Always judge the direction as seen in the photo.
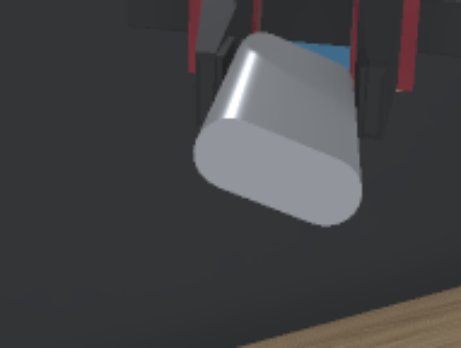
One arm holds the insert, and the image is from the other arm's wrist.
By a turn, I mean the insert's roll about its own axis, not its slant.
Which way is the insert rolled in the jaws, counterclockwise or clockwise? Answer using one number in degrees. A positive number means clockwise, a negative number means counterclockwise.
19

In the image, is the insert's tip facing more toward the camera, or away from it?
Toward

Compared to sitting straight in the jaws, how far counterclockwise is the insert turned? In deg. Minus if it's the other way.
-19
